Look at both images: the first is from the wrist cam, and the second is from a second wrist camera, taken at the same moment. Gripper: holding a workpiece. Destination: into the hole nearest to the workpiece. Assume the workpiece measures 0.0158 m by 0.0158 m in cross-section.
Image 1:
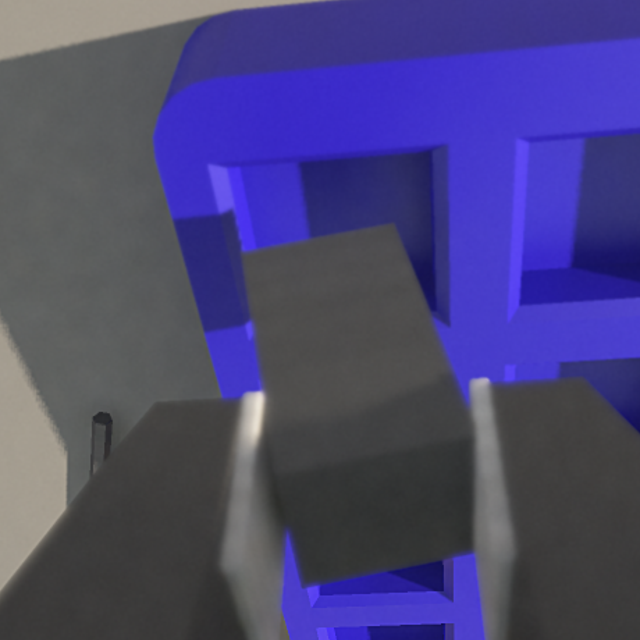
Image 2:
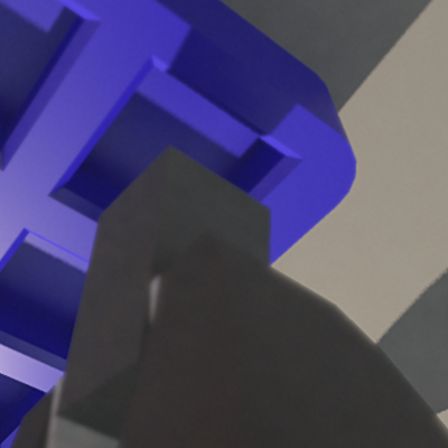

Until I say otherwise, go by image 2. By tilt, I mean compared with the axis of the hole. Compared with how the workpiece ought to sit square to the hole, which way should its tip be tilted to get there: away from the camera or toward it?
Away from the camera
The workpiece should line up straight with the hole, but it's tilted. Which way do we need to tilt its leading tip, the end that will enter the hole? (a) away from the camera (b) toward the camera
a
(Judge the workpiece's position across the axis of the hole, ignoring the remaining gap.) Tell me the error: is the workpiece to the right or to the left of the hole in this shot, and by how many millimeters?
To the right, 1.2 millimeters
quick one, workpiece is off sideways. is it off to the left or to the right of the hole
to the right
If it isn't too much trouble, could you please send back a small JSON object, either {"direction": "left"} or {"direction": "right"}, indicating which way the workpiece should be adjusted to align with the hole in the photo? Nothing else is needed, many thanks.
{"direction": "left"}
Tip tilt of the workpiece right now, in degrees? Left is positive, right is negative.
-7°
